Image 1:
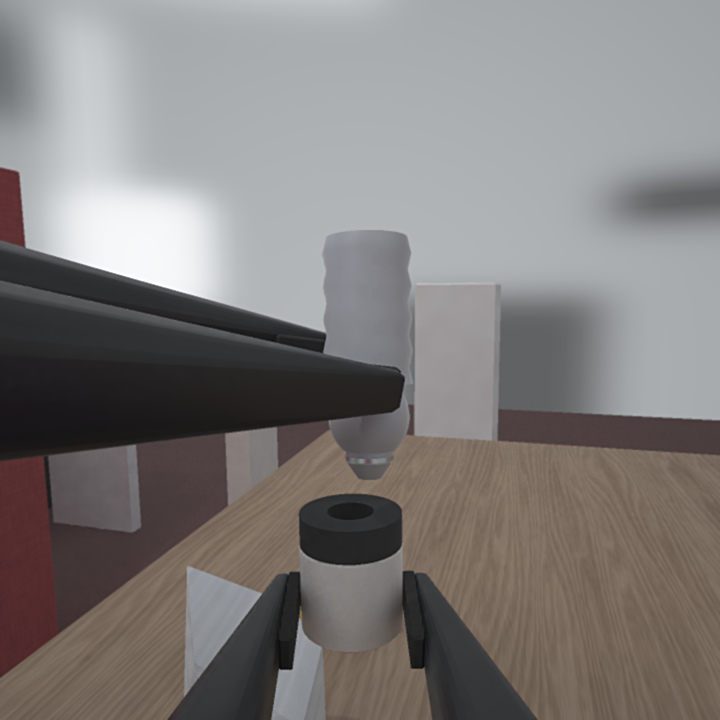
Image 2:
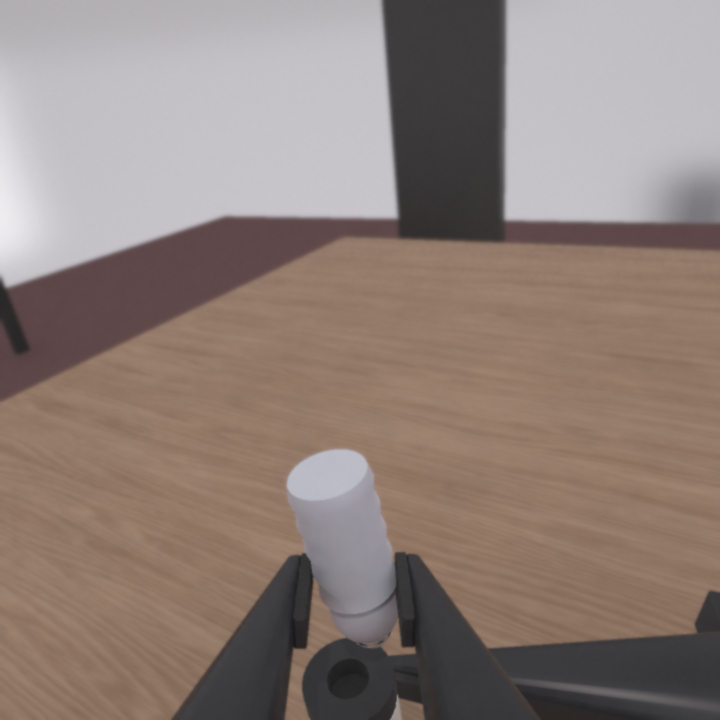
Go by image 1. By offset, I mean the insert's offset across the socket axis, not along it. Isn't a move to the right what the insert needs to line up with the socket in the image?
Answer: No
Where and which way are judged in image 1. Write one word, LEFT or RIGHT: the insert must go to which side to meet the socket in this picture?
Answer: LEFT
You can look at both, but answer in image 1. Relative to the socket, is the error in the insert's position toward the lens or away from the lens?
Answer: Toward the lens
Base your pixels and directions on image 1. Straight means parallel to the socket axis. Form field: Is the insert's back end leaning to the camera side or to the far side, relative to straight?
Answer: The back end leans 4.8° to the far side.
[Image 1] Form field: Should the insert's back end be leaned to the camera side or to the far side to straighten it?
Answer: The back end should be leaned 4.8° to the camera side.
